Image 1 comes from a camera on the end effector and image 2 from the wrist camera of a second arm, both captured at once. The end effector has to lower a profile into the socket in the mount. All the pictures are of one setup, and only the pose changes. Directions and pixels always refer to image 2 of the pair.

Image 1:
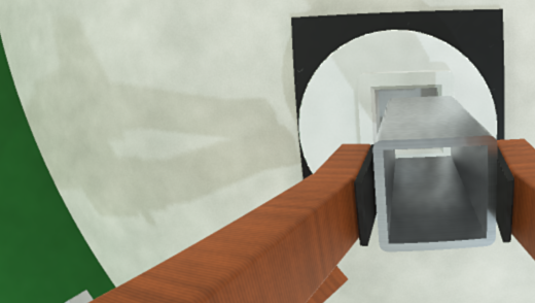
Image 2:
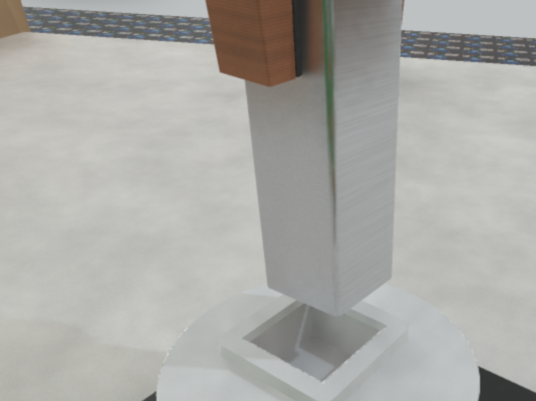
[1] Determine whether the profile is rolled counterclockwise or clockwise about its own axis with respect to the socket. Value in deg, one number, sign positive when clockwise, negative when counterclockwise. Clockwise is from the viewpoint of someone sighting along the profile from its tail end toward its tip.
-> 0

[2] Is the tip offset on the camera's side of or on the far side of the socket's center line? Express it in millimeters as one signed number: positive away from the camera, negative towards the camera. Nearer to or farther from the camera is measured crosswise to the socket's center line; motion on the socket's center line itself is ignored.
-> +5.0

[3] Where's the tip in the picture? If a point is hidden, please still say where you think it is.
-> [330, 280]

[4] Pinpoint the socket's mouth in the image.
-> [316, 331]

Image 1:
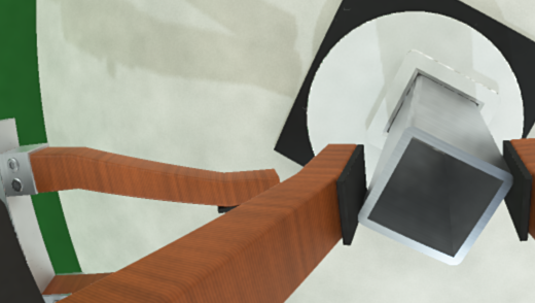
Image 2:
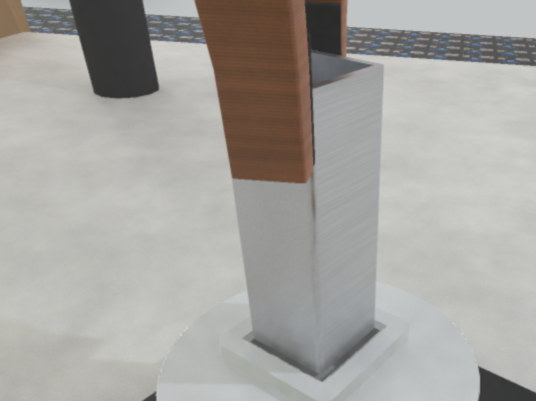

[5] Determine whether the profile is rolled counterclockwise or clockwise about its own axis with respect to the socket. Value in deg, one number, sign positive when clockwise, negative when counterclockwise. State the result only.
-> 0

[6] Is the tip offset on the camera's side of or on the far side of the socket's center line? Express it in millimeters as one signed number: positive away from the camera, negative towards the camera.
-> +0.3

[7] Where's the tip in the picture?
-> [315, 330]

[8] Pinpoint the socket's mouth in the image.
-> [316, 331]

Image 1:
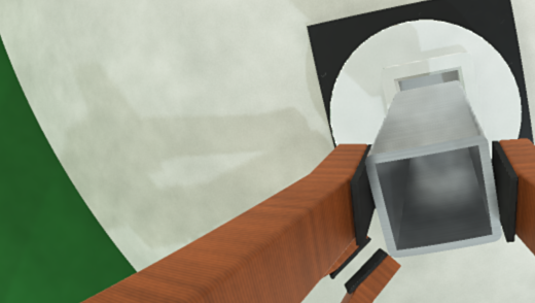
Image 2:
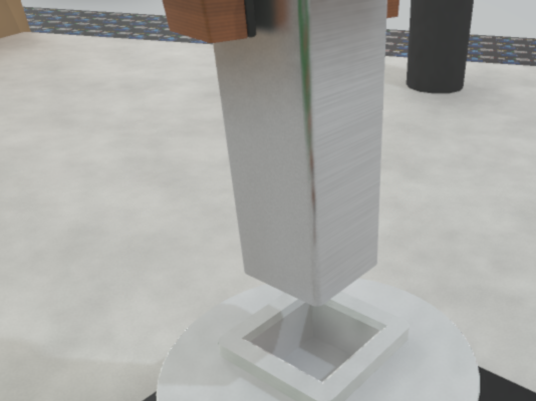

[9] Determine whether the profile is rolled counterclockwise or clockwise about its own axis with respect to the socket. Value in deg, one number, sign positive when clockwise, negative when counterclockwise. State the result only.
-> 0

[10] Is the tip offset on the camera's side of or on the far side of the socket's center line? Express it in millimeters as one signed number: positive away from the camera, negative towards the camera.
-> -0.4

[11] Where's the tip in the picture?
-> [312, 266]

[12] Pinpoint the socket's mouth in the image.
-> [316, 331]

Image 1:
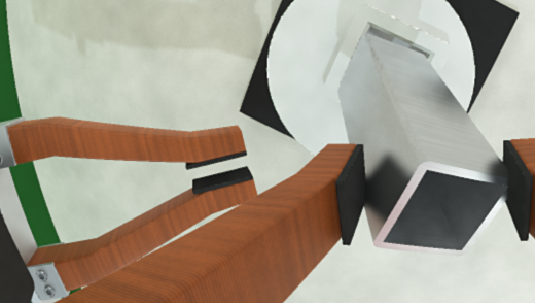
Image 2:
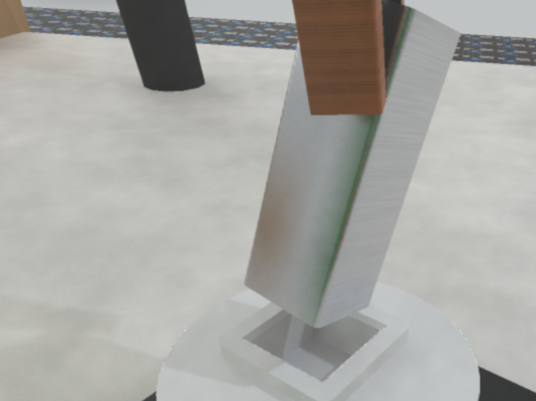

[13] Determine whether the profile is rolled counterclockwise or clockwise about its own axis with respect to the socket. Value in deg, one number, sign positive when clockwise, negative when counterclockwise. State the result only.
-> -1

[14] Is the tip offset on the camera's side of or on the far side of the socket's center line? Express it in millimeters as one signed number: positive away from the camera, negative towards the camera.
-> -0.9

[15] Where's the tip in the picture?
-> [308, 294]

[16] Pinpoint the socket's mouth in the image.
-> [316, 331]

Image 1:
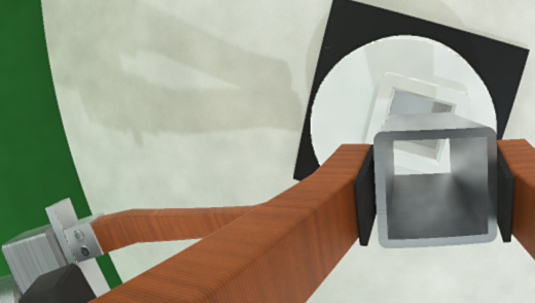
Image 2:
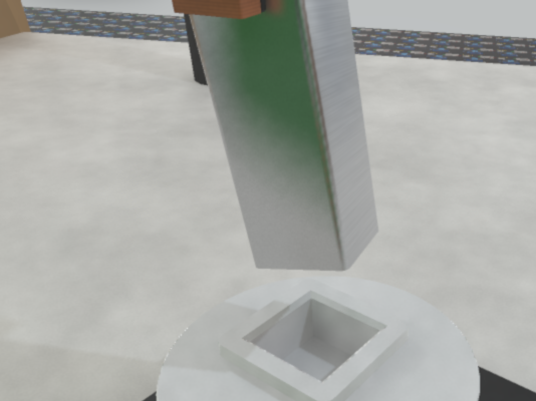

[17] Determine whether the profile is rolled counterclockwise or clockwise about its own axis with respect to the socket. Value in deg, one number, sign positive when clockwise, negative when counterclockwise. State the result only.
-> -17

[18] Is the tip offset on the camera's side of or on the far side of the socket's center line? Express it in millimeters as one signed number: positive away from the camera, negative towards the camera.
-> +2.9

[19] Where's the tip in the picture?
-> [319, 247]

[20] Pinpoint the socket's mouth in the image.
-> [316, 331]
